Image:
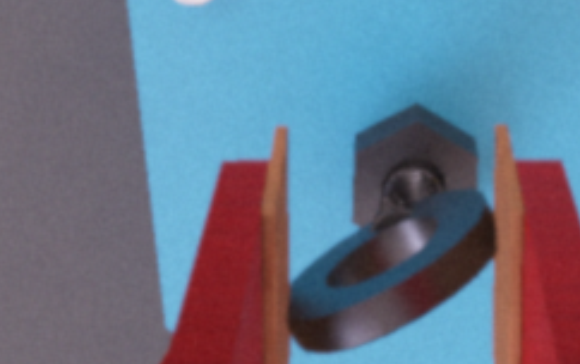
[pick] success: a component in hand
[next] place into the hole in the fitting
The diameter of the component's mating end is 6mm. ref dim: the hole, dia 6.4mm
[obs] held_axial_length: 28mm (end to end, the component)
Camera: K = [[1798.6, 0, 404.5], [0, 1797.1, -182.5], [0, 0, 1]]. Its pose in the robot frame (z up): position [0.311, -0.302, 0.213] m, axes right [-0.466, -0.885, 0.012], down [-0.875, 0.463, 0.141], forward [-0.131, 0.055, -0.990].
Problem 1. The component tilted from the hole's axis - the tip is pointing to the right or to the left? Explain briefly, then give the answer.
Tip at (414, 196)
20 mm back along its center line: (388, 278)
If it were straight, that would be at (418, 277)
The difference has a component of 29.5 px to the left
At about 11.55 px/mm, that's 29.5 / 11.55 = 2.6 mm
Its back end leans asin(2.6 / 20) = 7° that way, so its tip points to the right
Answer: right
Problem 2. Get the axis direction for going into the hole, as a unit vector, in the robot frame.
[0.00, 0.00, -1.00]
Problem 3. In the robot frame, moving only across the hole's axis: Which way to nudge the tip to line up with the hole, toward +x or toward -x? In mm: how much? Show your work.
Move to the right ≈ 0.1 mm, along [-0.42, -0.91, 0.00]
Move away from the viewer ≈ -0.1 mm, along [-0.91, 0.42, 0.00]
x: 0.1 × -0.42 + -0.1 × -0.91 = 0.0 mm
Answer: 0.0 mm
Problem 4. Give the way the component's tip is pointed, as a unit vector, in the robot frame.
[-0.05, -0.12, -0.99]
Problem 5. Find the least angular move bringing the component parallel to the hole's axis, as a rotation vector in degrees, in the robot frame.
[7, -3, 0]
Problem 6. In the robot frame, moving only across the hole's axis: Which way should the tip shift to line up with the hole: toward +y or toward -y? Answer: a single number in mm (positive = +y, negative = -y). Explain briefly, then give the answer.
Move to the right ≈ 0.1 mm, along [-0.42, -0.91, 0.00]
Move away from the viewer ≈ -0.1 mm, along [-0.91, 0.42, 0.00]
y: 0.1 × -0.91 + -0.1 × 0.42 = -0.1 mm
Answer: -0.1
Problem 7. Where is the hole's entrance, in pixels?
(415, 190)
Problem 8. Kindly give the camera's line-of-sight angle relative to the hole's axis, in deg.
20 degrees
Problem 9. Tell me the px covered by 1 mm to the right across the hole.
10.2
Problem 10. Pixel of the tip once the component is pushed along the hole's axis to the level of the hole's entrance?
(414, 191)
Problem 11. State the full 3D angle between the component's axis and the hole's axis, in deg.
7 degrees
